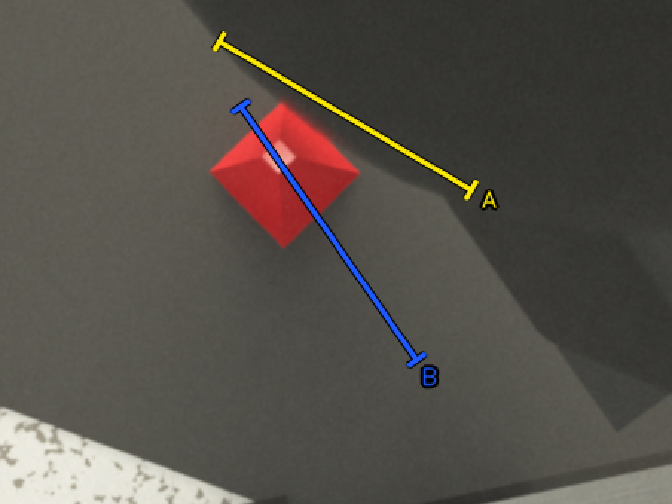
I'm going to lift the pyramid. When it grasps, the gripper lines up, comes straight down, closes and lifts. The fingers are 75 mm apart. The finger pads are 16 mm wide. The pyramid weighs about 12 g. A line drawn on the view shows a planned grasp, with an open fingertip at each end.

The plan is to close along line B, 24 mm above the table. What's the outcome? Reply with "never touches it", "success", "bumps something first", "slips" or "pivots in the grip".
success
